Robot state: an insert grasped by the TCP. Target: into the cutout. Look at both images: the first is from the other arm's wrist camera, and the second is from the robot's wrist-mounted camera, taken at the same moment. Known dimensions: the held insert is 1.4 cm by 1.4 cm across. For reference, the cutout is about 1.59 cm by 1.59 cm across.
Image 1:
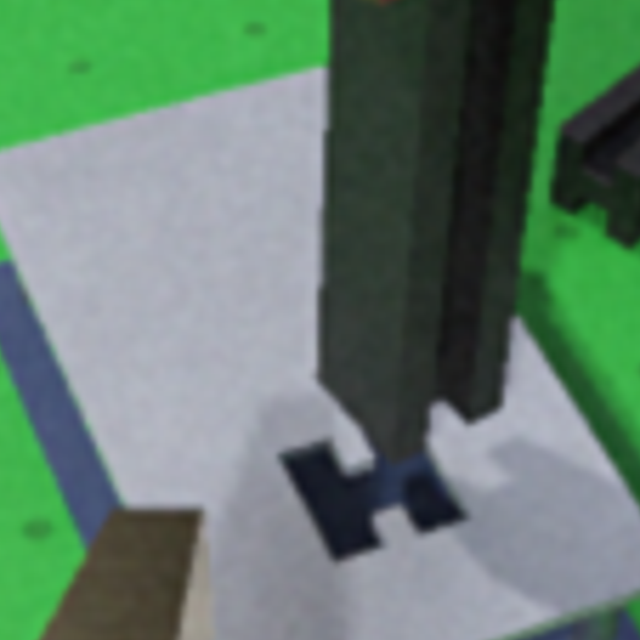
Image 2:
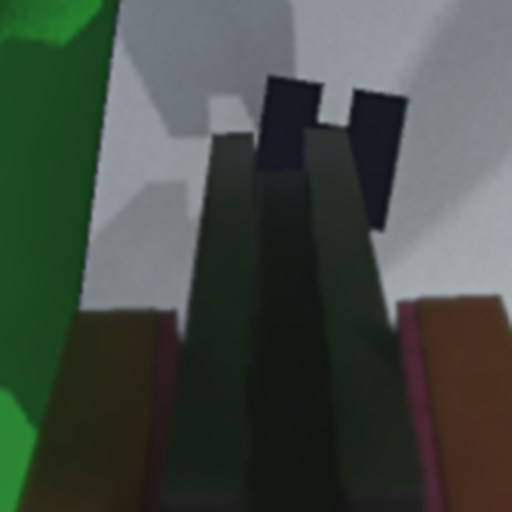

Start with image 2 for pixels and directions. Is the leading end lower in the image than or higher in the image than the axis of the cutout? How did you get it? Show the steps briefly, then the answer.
Leading end at (281, 193), cutout at (327, 154)
Gap along the axis ≈ 9.3 mm
Pushed straight in, it lands at (280, 172)
Its miss has a component of 18.6 px toward the bottom of the picture
Scale that way ≈ 8.69 px/mm
Offset = 18.6 / 8.69 = 2.1 mm
So: lower

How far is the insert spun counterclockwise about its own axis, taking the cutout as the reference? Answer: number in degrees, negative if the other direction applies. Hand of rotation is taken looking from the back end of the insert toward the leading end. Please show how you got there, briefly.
Across its leading end, its midline runs from (216, 196) to (347, 191)
Matched to the cutout, that would run from (216, 184) to (346, 203)
So it's rolled about 11° counterclockwise
So: 11

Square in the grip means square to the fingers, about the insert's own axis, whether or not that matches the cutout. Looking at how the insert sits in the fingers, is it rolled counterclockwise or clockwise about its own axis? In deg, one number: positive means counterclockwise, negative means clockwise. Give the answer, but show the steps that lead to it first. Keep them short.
Across its leading end, its midline runs from (216, 196) to (347, 191)
Square in the fingers, that would run from (216, 196) to (347, 191)
So it's rolled about 0°
So: 0

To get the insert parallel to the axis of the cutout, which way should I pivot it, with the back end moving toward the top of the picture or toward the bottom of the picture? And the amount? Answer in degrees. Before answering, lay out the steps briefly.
Leading end at (281, 193)
50 mm back along its center line: (288, 364)
If it were straight, that would be at (290, 363)
The difference has a component of 0.4 px toward the bottom of the picture
At about 12.4 px/mm, that's 0.4 / 12.4 = 0.0 mm
Its back end leans asin(0.0 / 50) = 0° that way
So: 0 degrees
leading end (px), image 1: (408, 397)
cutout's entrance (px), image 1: (373, 486)
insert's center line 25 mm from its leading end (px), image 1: (422, 225)
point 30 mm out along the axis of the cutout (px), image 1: (386, 289)
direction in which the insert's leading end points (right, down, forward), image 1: [-0.08, 0.59, 0.81]
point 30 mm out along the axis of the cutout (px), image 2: (340, 229)
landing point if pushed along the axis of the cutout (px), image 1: (403, 454)

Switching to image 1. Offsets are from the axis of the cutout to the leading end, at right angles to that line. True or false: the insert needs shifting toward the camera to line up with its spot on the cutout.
True

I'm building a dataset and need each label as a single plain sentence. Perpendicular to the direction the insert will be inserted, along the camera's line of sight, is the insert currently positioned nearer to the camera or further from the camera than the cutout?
It is positioned further from the camera.
